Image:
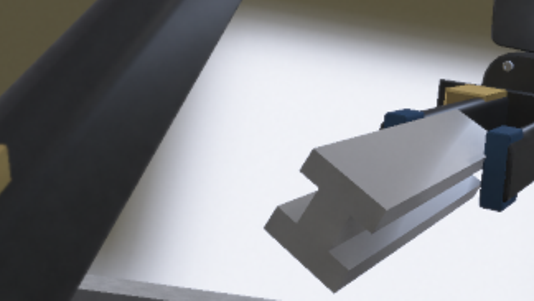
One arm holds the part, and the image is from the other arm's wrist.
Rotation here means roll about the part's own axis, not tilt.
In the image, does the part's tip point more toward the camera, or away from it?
toward

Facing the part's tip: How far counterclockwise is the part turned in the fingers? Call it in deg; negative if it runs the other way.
-26

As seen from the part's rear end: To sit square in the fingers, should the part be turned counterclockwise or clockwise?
clockwise
